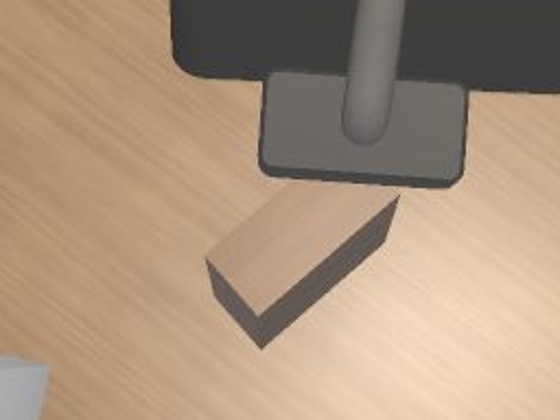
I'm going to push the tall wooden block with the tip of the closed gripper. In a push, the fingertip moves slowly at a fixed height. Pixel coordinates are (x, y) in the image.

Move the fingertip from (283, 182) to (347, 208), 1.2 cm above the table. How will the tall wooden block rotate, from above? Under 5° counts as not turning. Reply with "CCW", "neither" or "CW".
CW
